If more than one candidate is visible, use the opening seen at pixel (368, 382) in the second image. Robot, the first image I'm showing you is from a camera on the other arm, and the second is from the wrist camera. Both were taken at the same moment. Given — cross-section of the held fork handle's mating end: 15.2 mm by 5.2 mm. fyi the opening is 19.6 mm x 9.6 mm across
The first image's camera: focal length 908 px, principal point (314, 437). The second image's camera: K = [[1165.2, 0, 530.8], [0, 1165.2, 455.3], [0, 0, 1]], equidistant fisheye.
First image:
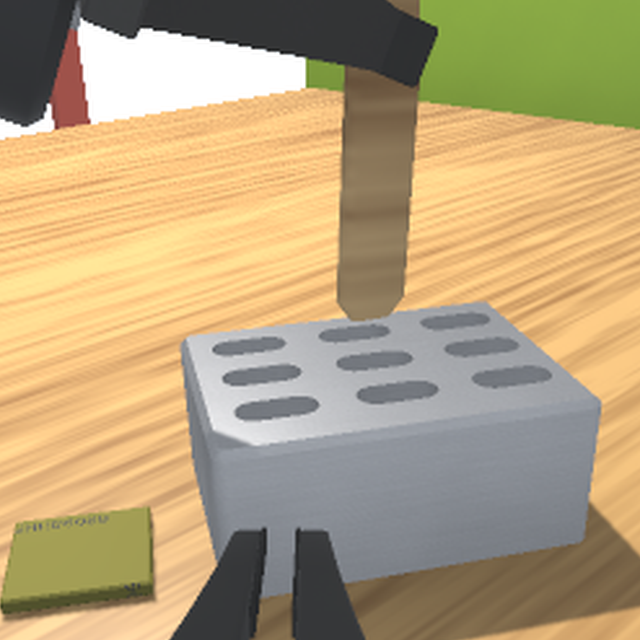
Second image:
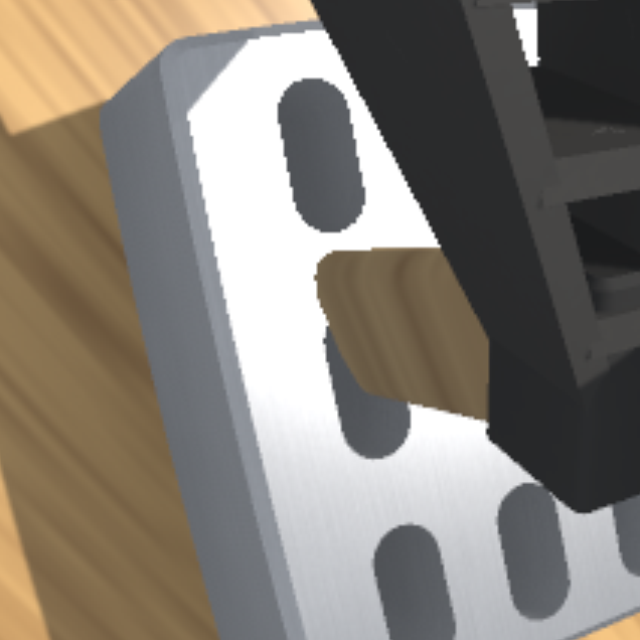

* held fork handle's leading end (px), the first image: (369, 316)
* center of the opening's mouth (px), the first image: (397, 392)
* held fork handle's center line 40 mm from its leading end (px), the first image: (380, 113)
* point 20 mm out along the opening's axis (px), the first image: (398, 310)
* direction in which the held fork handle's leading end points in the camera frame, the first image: [-0.02, 0.88, 0.47]
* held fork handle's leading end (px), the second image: (342, 321)
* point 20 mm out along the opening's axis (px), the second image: (443, 389)
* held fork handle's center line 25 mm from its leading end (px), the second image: (466, 335)
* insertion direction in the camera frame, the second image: [-0.53, -0.09, 0.84]
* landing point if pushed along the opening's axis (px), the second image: (263, 323)
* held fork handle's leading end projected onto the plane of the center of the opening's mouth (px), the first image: (369, 420)
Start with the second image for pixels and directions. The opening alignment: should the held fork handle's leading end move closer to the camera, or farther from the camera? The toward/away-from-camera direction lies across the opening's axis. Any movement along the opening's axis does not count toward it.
farther
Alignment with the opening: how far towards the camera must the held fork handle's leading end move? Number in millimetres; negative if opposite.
-14.0
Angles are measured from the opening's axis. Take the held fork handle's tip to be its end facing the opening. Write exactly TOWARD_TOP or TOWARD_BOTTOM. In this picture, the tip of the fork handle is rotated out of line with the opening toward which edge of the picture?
TOWARD_TOP
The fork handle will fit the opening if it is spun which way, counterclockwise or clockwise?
clockwise
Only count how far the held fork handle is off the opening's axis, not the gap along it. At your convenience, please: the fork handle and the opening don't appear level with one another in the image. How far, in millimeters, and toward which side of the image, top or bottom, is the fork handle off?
Toward the top, 6.6 mm
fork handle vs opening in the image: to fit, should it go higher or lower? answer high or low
low
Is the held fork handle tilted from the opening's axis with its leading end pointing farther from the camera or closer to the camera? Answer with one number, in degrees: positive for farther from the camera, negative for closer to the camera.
-1
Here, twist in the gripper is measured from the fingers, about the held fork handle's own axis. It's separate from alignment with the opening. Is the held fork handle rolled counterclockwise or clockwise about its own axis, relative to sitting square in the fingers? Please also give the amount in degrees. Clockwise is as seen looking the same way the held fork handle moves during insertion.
counterclockwise, 13°
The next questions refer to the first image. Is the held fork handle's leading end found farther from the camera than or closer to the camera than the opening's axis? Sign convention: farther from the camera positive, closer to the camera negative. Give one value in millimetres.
-14.2
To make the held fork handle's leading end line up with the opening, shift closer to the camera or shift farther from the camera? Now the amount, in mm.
farther, 14.2 mm
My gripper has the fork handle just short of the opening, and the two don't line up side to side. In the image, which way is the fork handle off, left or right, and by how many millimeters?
Left, 6.2 mm
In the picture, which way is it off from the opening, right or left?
left
